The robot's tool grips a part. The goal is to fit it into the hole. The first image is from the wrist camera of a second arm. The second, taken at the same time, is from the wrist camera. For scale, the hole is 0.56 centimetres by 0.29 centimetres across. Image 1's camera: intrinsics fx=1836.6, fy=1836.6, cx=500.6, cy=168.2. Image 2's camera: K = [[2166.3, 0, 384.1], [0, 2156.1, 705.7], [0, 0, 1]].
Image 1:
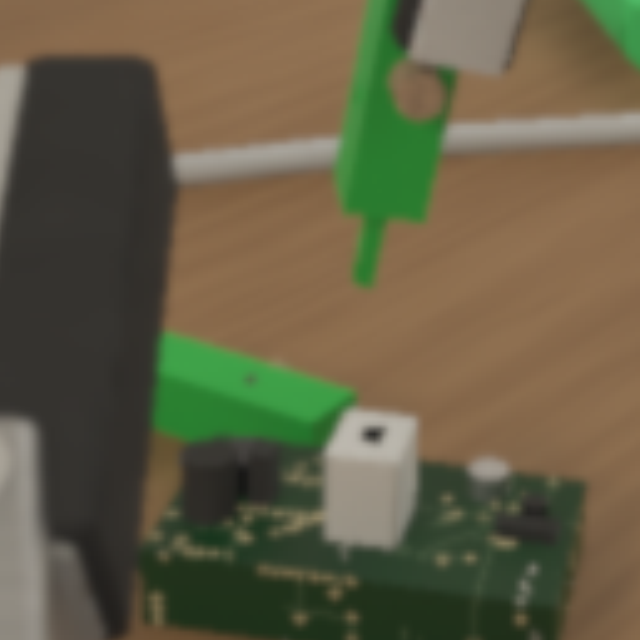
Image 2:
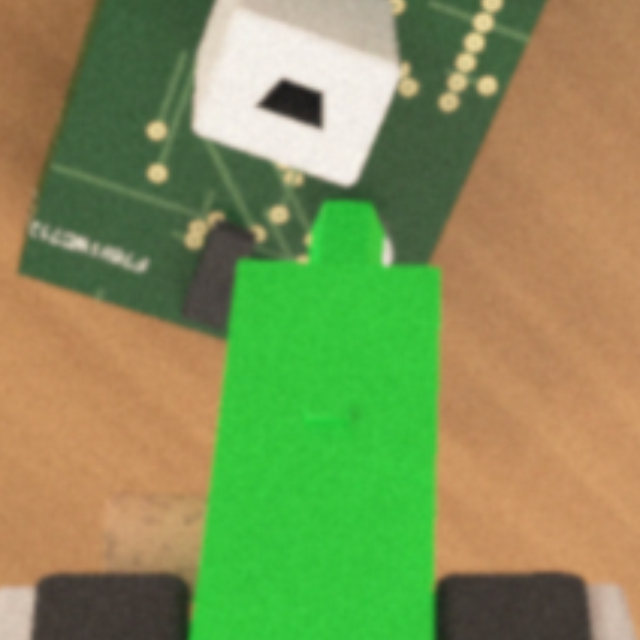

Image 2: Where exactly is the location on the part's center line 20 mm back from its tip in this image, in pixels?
(333, 420)

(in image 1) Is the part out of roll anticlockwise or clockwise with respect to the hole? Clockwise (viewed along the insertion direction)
Anticlockwise

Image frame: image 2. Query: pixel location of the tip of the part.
(348, 216)

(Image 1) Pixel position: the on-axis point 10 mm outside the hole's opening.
(374, 367)

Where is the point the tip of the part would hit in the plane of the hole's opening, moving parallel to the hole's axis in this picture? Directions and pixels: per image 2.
(339, 81)

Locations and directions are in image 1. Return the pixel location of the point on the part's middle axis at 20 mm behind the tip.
(390, 141)

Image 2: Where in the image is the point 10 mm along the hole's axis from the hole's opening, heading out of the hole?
(297, 162)

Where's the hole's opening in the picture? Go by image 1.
(372, 434)

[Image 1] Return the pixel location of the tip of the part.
(361, 280)

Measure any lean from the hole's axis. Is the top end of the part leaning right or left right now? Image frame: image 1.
Right

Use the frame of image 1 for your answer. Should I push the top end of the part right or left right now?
Left

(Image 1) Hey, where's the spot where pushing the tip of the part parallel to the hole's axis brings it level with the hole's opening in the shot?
(358, 423)

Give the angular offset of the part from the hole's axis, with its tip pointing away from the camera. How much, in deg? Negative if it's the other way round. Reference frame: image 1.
3

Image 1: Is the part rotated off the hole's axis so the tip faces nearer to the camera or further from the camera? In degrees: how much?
3 degrees further

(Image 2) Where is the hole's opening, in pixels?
(296, 101)

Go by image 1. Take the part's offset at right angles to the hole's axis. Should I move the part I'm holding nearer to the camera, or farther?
I should move it nearer.

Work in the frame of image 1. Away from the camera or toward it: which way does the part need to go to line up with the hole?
toward
